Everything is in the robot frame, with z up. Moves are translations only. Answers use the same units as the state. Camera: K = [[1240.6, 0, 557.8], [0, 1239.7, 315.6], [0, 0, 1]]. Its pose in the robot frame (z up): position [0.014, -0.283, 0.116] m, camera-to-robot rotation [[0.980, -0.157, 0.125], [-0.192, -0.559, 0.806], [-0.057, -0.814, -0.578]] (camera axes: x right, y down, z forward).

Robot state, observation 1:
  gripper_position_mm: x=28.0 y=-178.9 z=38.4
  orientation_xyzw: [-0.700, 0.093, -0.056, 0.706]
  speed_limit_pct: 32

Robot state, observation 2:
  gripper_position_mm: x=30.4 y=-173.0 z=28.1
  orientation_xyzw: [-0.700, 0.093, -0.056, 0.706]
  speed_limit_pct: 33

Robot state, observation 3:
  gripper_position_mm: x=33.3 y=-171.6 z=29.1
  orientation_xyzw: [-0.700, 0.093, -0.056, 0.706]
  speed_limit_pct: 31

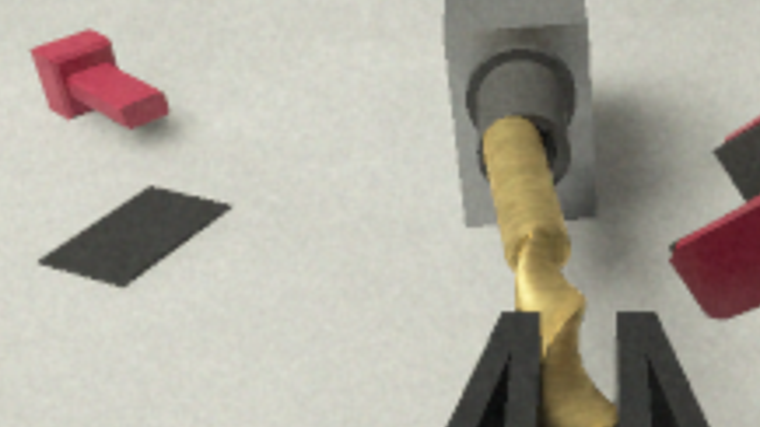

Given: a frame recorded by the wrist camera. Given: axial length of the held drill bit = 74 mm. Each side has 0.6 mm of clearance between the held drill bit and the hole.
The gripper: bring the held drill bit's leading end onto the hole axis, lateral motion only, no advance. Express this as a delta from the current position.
x=1.8 y=-0.3 z=-3.0

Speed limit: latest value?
31%
